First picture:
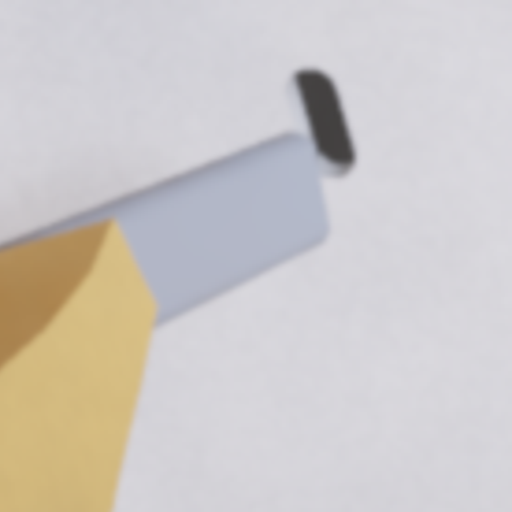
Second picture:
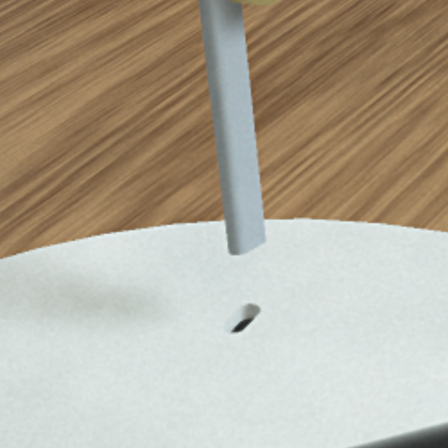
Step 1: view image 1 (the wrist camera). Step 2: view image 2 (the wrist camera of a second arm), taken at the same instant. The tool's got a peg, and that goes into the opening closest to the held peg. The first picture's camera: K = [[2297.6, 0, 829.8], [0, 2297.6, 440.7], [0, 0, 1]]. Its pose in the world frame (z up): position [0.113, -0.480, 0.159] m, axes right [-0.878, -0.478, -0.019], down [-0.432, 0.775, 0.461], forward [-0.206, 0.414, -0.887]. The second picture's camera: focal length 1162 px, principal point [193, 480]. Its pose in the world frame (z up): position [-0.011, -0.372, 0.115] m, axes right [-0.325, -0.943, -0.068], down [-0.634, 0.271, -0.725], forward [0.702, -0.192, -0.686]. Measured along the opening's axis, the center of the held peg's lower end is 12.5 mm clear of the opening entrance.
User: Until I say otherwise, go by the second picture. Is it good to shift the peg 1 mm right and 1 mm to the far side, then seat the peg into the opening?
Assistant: Not yet. That move goes the wrong way. Tilt the peg's back end 3.7° right and 15.5° to the near side, pivoting on its tip. Move the peg 1 mm left and 1 mm to the far side. Then push it straight in.
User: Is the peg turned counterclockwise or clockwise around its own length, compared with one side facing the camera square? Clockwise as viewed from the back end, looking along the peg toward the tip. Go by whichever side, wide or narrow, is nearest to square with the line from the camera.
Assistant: clockwise
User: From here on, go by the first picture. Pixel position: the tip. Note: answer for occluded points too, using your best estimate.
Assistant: [301, 189]
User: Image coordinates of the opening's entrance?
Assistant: [321, 123]
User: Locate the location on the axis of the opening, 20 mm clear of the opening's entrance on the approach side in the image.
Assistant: [247, 240]
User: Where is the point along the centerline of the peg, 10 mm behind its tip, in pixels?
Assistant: [220, 225]
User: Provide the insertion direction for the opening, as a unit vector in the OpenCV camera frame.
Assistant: [0.02, -0.46, 0.89]
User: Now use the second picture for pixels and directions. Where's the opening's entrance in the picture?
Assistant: [241, 318]
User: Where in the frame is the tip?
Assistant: [247, 246]
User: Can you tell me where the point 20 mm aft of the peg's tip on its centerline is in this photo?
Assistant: [231, 98]
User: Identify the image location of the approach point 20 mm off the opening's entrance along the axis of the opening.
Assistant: [235, 196]
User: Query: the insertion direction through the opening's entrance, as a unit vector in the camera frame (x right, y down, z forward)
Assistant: [0.07, 0.72, 0.69]
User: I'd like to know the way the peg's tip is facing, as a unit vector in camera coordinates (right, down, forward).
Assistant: [0.13, 0.88, 0.46]
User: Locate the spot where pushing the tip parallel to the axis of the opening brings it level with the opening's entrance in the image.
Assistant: [250, 321]
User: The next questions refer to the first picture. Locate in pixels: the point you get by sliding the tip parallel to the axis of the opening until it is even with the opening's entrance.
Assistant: [343, 120]
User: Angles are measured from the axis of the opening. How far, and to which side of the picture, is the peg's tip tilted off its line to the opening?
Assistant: 13.1° to the right
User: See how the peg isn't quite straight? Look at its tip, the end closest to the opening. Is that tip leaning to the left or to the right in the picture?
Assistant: Right
